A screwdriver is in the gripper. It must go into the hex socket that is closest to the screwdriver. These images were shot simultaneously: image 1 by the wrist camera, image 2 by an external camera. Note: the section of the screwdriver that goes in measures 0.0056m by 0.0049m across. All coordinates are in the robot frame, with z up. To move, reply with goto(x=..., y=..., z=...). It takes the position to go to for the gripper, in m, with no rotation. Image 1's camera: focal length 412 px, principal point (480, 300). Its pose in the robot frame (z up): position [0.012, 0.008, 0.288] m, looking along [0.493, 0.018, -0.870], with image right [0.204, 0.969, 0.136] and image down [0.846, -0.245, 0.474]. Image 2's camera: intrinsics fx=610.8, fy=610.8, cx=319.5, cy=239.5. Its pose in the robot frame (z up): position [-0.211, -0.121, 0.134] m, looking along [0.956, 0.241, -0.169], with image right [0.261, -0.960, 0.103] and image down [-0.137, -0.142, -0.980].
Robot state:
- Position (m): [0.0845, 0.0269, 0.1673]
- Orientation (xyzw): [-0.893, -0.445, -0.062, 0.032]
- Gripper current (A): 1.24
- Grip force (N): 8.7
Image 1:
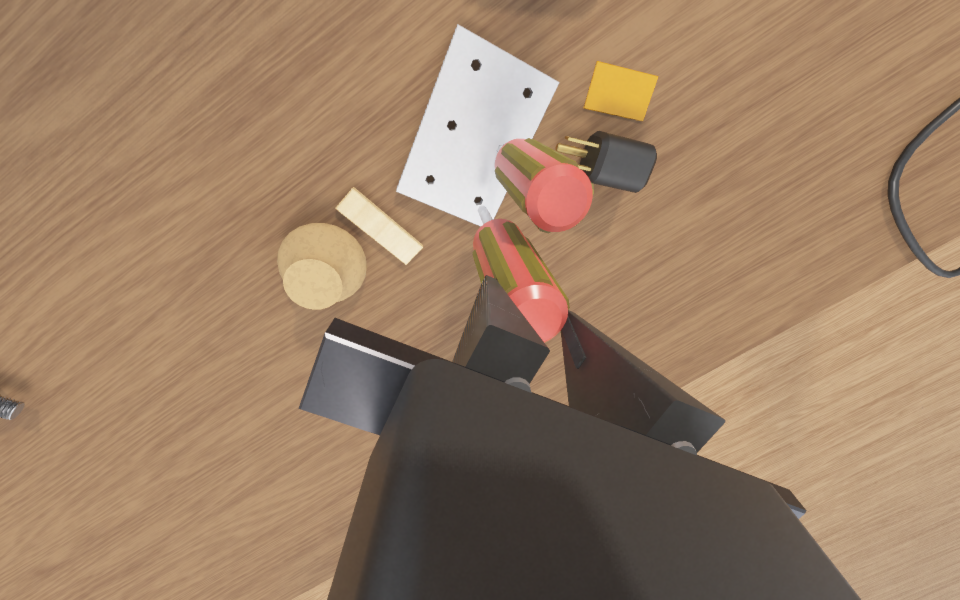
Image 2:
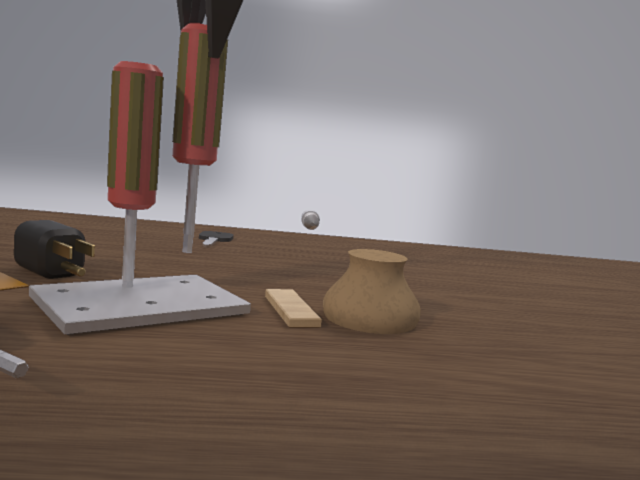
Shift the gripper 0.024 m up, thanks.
goto(x=0.0845, y=0.0269, z=0.1913)
